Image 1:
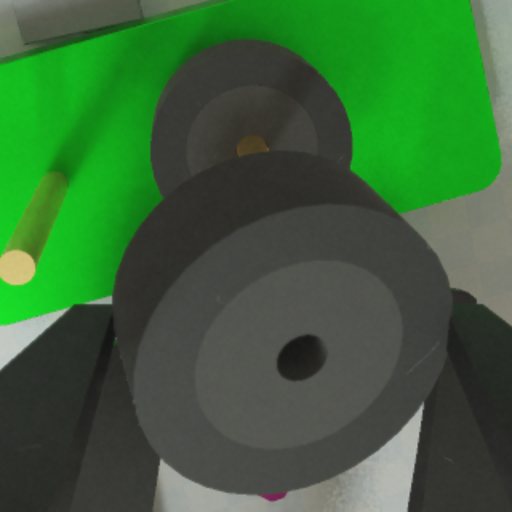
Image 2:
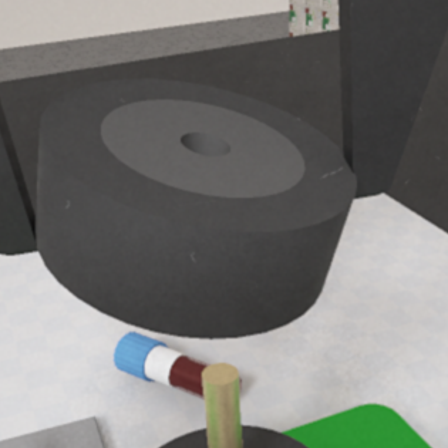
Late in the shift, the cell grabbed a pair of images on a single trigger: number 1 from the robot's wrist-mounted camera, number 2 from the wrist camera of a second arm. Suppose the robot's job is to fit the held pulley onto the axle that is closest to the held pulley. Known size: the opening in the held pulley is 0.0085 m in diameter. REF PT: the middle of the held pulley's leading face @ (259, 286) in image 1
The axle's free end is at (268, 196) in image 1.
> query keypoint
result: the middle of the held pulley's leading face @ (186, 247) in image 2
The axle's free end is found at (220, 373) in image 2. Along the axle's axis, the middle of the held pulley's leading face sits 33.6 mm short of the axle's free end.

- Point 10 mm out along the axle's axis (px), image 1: (273, 212)
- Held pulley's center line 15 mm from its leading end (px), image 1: (289, 335)
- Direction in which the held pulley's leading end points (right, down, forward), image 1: [-0.30, -0.34, 0.89]
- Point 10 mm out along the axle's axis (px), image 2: (217, 335)
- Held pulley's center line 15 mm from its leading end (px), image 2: (199, 175)
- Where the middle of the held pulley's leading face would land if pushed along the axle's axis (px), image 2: (198, 391)
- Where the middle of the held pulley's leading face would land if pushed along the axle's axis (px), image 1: (244, 220)
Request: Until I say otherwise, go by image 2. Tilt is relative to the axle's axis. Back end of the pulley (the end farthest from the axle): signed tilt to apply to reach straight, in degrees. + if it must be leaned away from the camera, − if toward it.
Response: 8°
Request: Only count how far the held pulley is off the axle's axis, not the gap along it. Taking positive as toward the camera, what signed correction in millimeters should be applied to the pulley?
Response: -5.5 mm
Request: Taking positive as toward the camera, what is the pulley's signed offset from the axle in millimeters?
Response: +5.5 mm
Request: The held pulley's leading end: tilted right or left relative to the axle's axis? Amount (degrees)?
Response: 13 degrees left
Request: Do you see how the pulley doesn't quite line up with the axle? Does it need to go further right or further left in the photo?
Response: It needs to go further right.
